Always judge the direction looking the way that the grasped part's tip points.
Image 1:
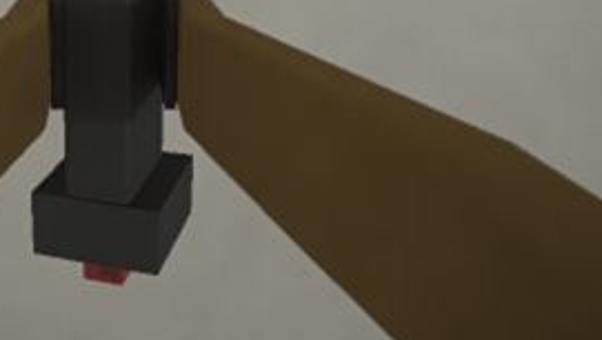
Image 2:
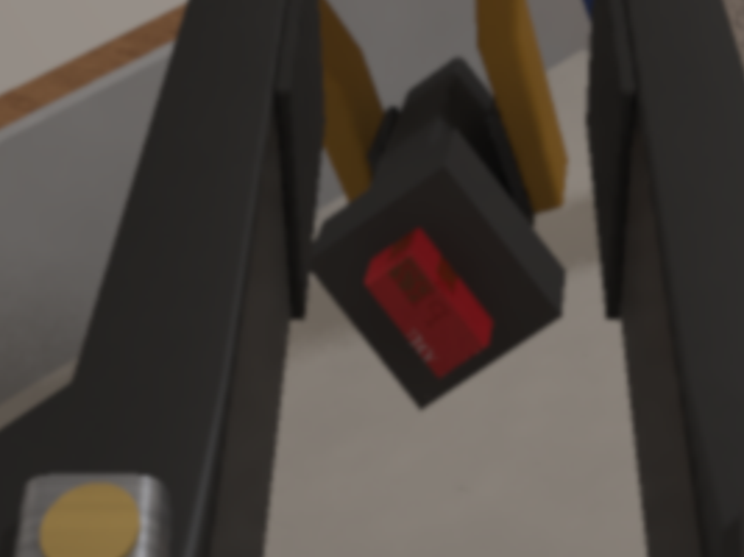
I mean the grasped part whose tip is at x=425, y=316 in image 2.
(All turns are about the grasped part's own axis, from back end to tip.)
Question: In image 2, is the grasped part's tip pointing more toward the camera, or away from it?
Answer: Toward

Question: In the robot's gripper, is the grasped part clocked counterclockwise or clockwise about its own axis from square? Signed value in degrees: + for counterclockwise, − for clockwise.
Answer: -19

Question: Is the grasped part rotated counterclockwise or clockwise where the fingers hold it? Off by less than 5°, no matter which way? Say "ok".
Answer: Clockwise

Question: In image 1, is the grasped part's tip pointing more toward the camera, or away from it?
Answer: Away
